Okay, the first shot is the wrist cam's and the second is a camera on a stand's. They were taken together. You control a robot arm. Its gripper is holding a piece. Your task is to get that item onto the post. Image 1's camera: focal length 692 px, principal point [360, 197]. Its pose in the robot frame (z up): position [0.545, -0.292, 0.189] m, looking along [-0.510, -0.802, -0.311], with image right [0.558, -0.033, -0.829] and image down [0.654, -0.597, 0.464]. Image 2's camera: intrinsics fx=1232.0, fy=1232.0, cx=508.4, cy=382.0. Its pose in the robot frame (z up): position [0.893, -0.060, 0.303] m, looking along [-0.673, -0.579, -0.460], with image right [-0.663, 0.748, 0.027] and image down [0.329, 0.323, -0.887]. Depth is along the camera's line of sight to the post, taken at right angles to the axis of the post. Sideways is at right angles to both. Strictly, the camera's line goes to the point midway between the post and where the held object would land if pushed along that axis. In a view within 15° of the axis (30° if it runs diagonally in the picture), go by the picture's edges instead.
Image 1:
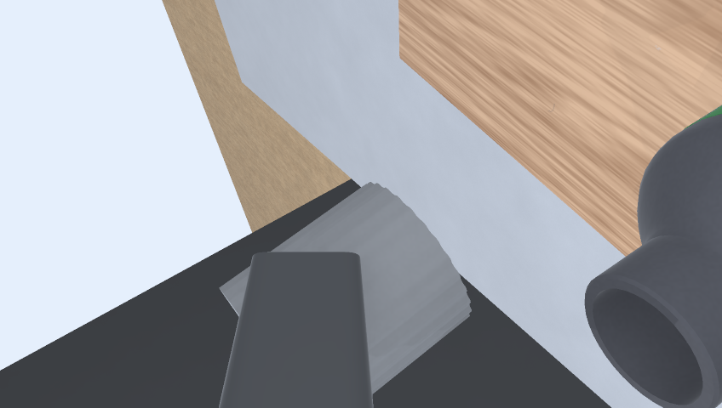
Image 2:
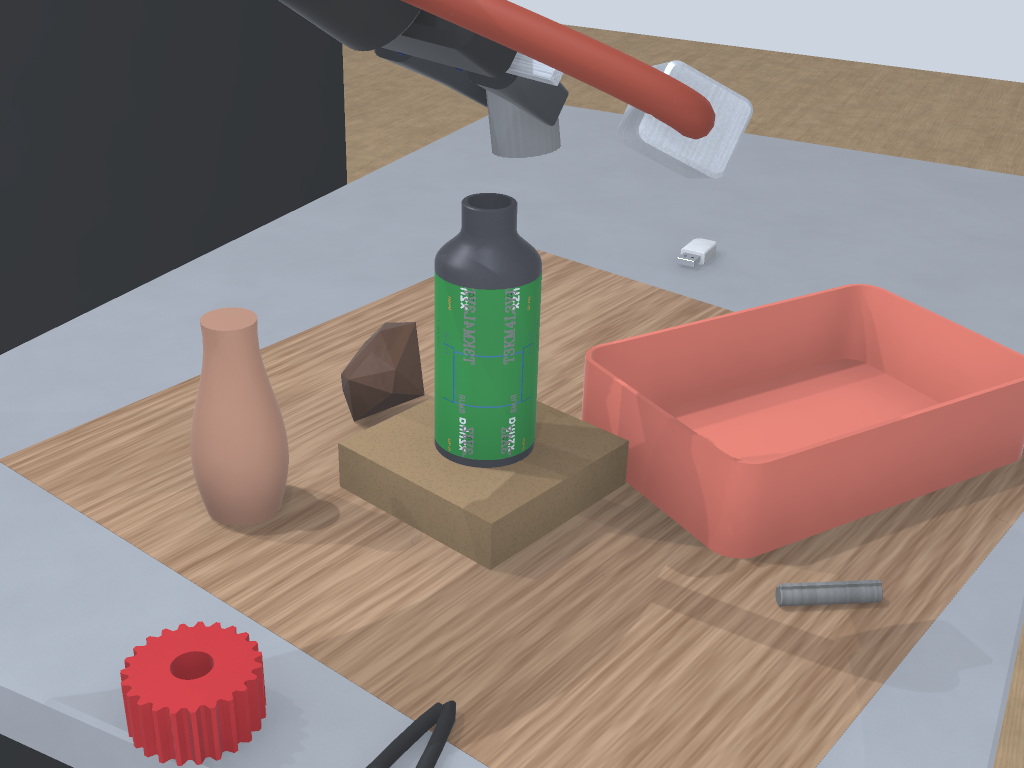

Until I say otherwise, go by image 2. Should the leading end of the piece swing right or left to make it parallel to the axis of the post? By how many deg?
7 degrees left
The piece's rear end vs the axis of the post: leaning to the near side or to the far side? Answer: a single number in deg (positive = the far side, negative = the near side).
2
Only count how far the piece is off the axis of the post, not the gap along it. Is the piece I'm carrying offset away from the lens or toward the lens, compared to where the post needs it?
It's offset away from the lens.
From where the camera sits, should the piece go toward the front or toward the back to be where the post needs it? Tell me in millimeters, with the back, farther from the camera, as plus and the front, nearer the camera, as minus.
-37.7 mm
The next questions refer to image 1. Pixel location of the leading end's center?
[415, 250]
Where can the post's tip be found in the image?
[643, 346]
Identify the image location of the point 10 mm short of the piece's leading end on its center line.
[371, 283]
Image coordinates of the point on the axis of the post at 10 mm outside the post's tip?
[592, 384]
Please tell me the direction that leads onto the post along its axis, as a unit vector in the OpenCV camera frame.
[0.83, -0.46, 0.31]
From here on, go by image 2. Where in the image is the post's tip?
[489, 201]
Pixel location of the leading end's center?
[526, 148]
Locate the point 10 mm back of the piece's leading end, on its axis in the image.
[524, 125]
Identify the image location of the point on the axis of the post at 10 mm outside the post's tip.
[490, 178]
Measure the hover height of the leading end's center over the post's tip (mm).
11.6
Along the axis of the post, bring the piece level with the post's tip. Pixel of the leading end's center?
[525, 174]
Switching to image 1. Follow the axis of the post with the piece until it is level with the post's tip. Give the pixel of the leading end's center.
[465, 220]
